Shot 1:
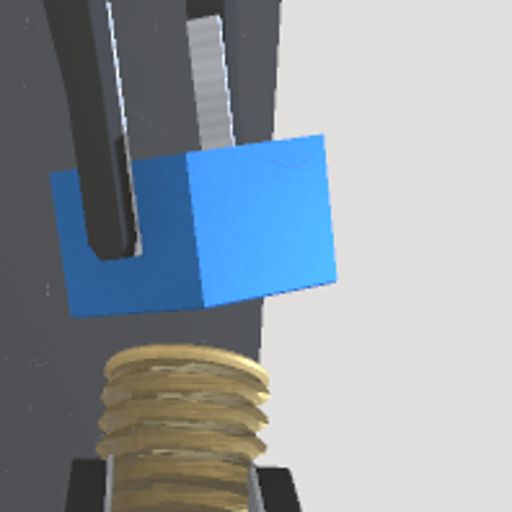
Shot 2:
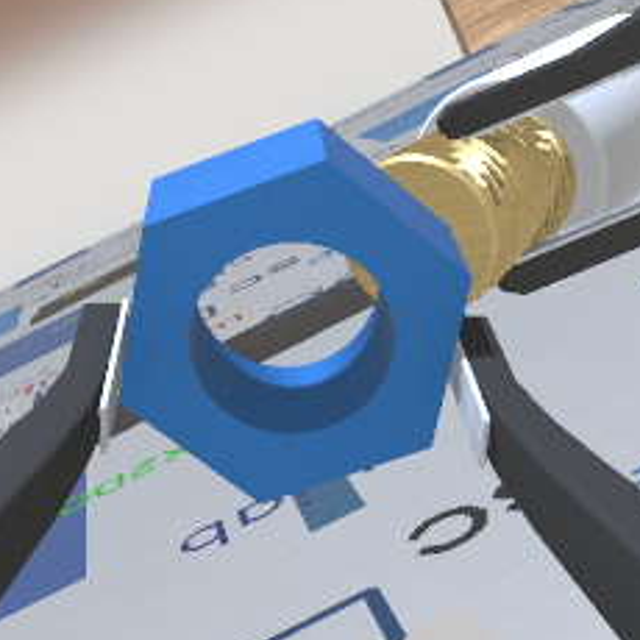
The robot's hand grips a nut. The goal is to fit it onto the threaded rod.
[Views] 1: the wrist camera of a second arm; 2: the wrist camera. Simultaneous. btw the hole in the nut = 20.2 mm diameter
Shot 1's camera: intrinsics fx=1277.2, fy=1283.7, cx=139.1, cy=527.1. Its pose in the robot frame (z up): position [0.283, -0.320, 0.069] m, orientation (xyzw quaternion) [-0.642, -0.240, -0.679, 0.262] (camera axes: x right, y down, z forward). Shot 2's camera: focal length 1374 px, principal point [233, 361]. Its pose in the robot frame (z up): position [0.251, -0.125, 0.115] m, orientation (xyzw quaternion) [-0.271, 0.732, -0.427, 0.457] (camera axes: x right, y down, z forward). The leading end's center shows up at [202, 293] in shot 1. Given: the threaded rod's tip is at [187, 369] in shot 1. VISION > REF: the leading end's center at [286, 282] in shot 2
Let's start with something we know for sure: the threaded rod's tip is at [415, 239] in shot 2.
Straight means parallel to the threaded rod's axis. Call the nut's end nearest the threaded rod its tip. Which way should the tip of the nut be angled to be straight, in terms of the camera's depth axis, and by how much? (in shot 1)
Toward the camera, 26.4°
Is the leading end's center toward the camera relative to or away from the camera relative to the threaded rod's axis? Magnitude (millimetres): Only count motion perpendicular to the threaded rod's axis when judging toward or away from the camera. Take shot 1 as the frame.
10.0 mm away
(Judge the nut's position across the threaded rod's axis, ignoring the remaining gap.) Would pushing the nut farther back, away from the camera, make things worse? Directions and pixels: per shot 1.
Yes
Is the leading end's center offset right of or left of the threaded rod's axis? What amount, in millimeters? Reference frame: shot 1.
1.1 mm right
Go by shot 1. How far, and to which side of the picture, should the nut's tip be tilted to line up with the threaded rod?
11.7° to the left
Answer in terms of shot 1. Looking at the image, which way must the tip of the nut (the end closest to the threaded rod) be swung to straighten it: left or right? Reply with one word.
left
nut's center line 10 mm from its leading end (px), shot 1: [192, 212]
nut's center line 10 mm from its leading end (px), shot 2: [289, 315]
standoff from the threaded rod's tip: 13.2 mm
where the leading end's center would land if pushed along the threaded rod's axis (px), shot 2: [337, 250]
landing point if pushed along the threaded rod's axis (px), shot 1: [194, 394]
